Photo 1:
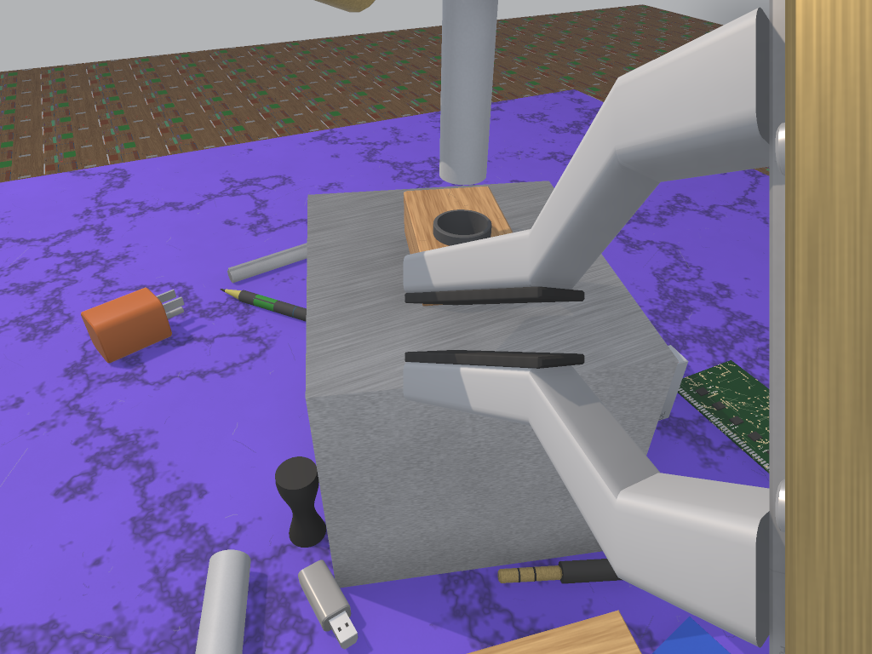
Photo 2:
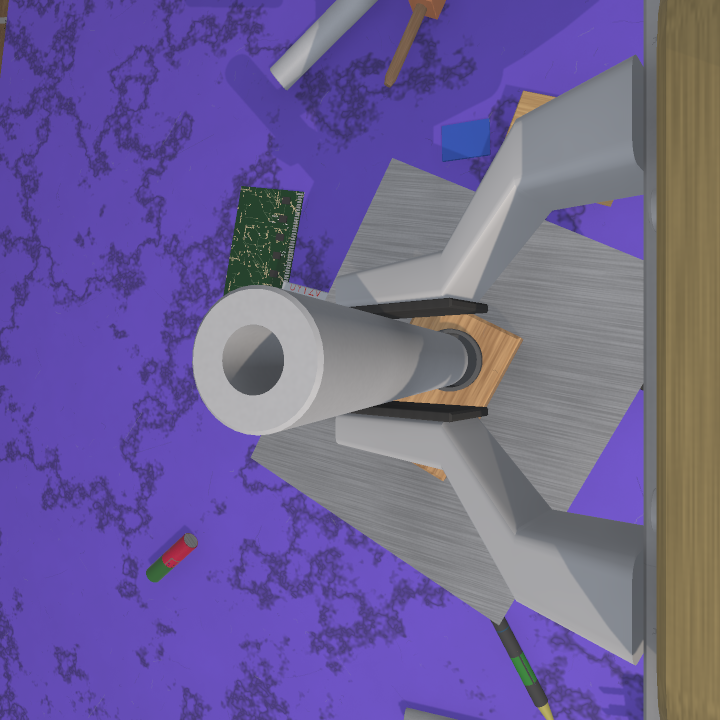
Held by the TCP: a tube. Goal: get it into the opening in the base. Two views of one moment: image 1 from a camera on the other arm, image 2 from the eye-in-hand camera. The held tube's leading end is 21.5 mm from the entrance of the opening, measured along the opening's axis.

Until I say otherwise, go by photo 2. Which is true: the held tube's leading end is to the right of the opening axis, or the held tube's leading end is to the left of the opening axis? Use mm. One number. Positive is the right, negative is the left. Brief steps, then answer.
Tip at (441,360), opening at (448,360)
Gap along the axis ≈ 21.5 mm
Pushed straight in, it lands at (451,360)
Its miss has a component of 2.5 px to the right
Scale that way ≈ 2.57 px/mm
Offset = 2.5 / 2.57 = 1.0 mm
Answer: 1.0

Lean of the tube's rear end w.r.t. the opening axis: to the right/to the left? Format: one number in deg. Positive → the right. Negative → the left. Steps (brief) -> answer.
Tip at (441,360)
50 mm back along its center line: (405,360)
If it were straight, that would be at (405,360)
The difference has a component of 0.0 px to the left
At about 3.75 px/mm, that's 0.0 / 3.75 = 0.0 mm
Its rear end leans asin(0.0 / 50) = 0° that way
Answer: 0

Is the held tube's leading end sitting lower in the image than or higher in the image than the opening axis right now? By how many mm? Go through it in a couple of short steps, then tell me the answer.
Tip at (441,360), opening at (448,360)
Gap along the axis ≈ 21.5 mm
Pushed straight in, it lands at (451,360)
Its miss has a component of 0.1 px toward the top of the picture
Scale that way ≈ 2.56 px/mm
Offset = 0.1 / 2.56 = 0.0 mm
Answer: 0.0 mm
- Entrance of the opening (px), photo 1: (462,222)
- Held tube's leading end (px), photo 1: (462,174)
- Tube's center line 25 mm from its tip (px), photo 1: (465,111)
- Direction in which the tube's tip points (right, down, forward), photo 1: [-0.01, 0.79, 0.61]
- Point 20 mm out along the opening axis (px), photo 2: (439,360)
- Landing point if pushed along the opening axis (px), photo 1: (460,223)
